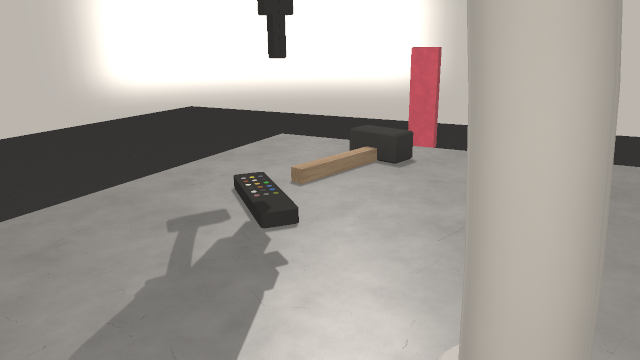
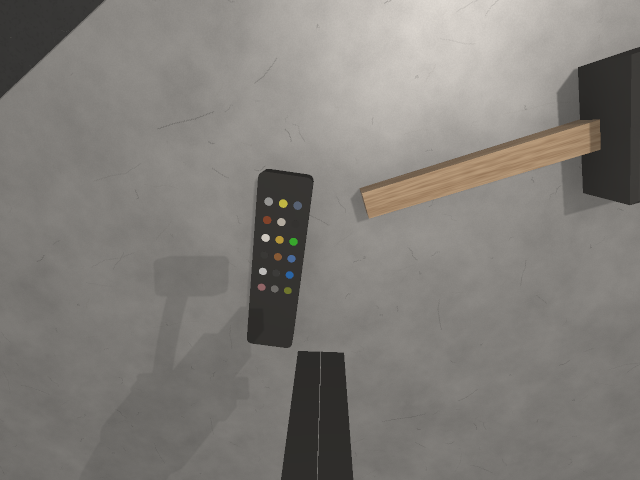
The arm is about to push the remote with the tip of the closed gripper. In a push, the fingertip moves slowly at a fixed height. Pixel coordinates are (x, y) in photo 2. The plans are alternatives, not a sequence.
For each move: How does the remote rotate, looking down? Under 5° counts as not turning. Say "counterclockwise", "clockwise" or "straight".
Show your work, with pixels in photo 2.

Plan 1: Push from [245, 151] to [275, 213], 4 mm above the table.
Center of mass: [278, 264]
Looking along the push, its line passes 17 mm left of the center of mass.
Pushing on the left turns it clockwise.
Answer: clockwise

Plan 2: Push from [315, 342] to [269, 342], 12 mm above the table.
Center of mass: [278, 264]
Looking along the push, its line passes 84 mm left of the center of mass.
Pushing on the left turns it clockwise.
Answer: clockwise
